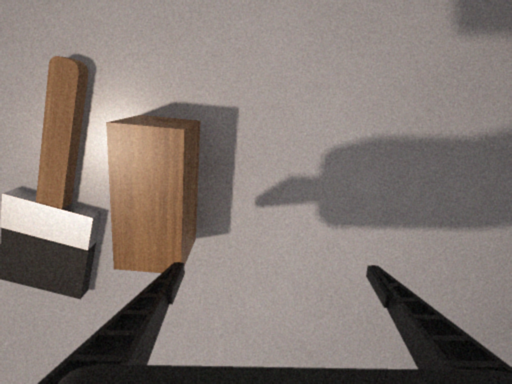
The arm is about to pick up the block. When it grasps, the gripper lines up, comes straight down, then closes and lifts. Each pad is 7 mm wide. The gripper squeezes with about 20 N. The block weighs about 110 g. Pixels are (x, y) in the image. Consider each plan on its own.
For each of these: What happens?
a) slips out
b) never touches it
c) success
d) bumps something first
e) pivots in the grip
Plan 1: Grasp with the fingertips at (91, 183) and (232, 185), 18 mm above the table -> c
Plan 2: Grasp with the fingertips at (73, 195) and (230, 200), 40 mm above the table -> c
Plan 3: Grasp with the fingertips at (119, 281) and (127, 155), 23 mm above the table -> d
